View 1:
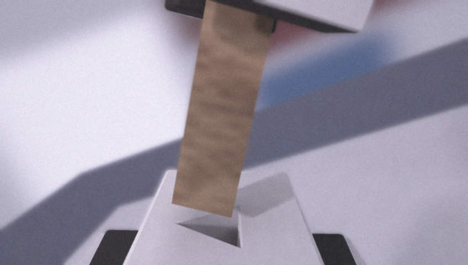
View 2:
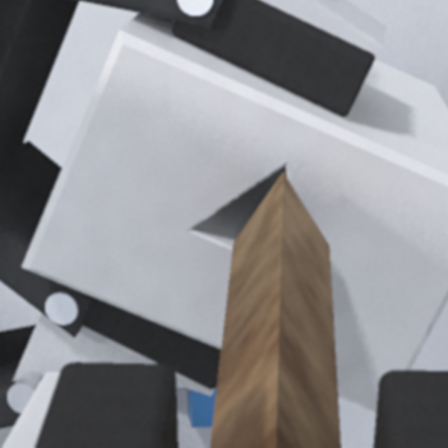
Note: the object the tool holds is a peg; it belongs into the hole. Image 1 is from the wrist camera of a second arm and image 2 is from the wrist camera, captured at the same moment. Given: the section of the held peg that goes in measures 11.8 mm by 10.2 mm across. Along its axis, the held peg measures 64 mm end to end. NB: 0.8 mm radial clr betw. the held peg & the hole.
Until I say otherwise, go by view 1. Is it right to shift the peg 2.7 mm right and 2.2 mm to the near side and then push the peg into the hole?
Not yet. Swing the peg's tail end 10° left and 4° to the near side, pivoting on its tip. Turn it 23° clockwise, as seen from its tail end. Then make that move, and push it straight in.

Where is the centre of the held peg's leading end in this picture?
(204, 203)

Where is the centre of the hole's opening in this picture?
(218, 223)

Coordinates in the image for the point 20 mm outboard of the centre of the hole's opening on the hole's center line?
(219, 125)

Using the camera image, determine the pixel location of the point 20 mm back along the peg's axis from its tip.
(223, 106)

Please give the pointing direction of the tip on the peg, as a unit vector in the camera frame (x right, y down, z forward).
[-0.20, 0.96, 0.21]

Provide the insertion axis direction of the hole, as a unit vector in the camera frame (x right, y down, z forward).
[-0.03, 0.96, 0.29]

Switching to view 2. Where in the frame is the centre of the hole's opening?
(257, 224)

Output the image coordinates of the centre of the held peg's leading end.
(282, 220)

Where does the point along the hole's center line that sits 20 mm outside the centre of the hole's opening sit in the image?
(248, 300)

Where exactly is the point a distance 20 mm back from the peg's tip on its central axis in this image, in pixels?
(279, 332)

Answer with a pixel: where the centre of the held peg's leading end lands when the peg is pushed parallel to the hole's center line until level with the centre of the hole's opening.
(282, 211)

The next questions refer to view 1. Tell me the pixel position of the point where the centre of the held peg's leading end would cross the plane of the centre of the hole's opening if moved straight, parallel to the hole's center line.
(204, 217)
